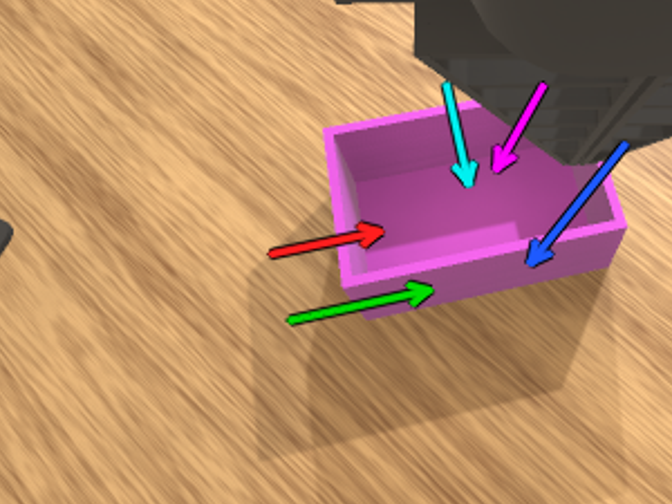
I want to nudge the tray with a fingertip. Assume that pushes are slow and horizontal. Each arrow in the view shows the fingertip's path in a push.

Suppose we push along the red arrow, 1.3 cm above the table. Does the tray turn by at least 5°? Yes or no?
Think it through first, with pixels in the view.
The push goes from [271, 253] to [379, 231].
In the view, it goes mostly right.
The center of mass is at [472, 205]. Projected to the push's height, it's at [473, 211].
The push's line passes through the center of mass.
Pushing right, through the center of mass, slides it with almost no turn.
Answer: No
